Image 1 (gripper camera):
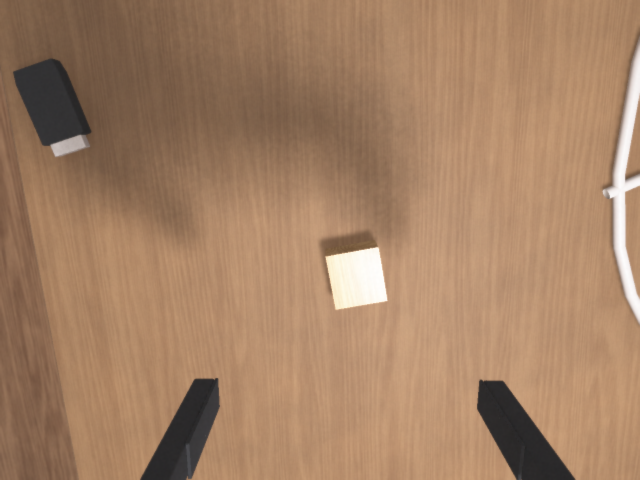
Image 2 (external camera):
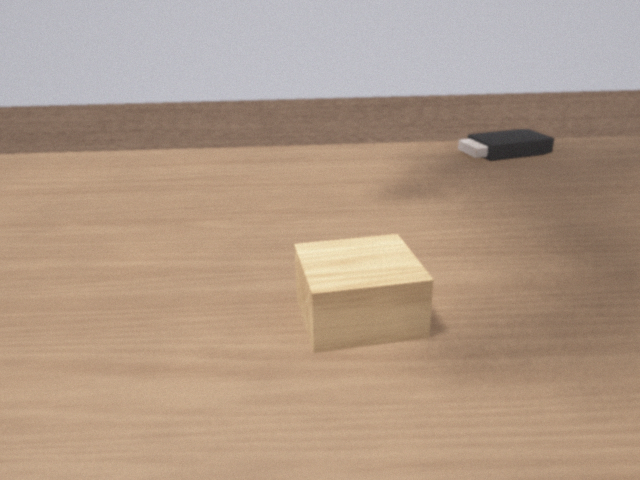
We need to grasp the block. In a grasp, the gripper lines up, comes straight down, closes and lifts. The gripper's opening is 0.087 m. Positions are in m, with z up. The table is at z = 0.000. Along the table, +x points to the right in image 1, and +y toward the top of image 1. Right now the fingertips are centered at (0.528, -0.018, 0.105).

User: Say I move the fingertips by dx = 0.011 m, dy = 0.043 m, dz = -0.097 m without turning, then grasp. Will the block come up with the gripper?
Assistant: No.
